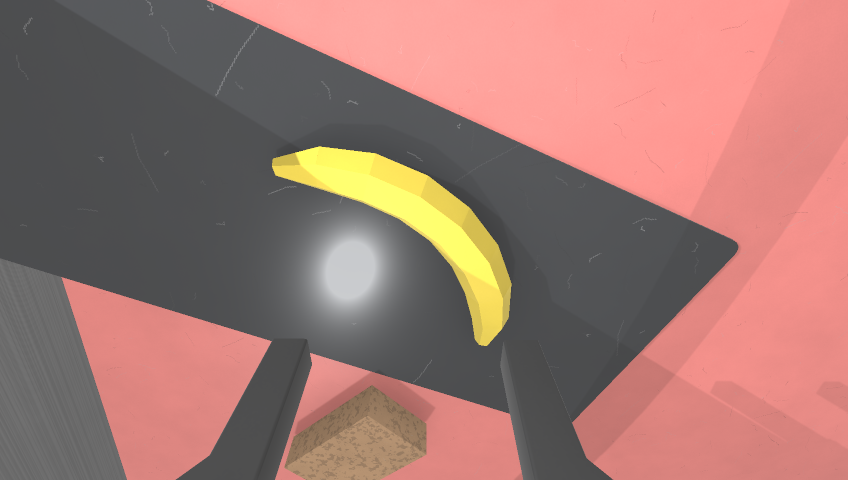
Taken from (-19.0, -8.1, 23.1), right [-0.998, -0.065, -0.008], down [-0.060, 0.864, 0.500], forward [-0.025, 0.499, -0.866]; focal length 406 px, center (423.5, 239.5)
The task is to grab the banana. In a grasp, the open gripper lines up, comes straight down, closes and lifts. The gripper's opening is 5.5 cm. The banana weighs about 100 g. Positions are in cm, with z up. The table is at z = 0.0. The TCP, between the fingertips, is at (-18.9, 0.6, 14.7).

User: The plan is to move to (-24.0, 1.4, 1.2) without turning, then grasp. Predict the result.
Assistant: A finger hits the banana on the way in.

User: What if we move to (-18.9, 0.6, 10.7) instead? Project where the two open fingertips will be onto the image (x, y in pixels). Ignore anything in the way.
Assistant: (336, 274) and (484, 274)

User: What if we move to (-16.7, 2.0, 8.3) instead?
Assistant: (298, 266) and (423, 266)

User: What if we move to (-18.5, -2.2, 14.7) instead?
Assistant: (282, 271) and (500, 272)

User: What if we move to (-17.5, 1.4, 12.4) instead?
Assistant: (285, 319) and (444, 320)
